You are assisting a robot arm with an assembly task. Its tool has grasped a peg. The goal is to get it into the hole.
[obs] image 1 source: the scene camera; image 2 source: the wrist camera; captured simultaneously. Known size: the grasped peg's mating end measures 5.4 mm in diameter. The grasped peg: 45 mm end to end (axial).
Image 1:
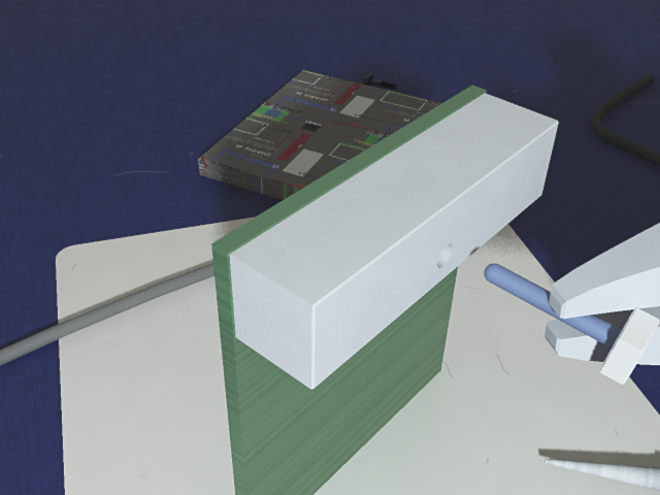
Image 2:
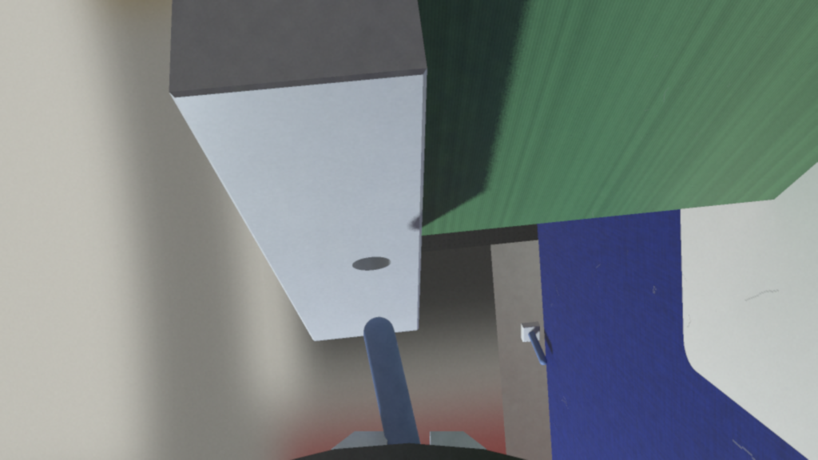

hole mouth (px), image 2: [371, 263]

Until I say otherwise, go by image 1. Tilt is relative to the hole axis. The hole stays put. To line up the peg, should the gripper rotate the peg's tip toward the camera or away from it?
Rotate the tip 9° away from the camera.

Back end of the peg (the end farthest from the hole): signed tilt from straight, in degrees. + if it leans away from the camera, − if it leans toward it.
9°
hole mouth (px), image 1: [444, 256]
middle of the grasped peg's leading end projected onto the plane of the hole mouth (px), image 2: [370, 258]
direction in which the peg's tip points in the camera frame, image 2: [-0.22, -0.86, 0.47]
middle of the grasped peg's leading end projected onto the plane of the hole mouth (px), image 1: [450, 250]
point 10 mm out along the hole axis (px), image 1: [475, 271]
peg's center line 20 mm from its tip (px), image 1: [552, 304]
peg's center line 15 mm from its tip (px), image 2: [394, 401]
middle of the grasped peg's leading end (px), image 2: [375, 318]
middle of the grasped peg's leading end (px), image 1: [485, 268]

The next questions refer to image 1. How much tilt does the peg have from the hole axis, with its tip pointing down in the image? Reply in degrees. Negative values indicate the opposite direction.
-1

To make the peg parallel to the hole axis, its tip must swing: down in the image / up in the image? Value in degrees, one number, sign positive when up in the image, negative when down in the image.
-1

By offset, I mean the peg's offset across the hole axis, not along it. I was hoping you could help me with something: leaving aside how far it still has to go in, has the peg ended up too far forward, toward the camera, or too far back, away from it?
back

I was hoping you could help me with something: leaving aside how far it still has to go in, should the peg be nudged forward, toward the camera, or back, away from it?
forward
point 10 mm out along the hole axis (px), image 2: [376, 315]

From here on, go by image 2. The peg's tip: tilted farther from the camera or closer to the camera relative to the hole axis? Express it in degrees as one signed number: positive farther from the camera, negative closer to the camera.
6

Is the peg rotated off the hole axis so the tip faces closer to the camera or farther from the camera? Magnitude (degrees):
6° farther
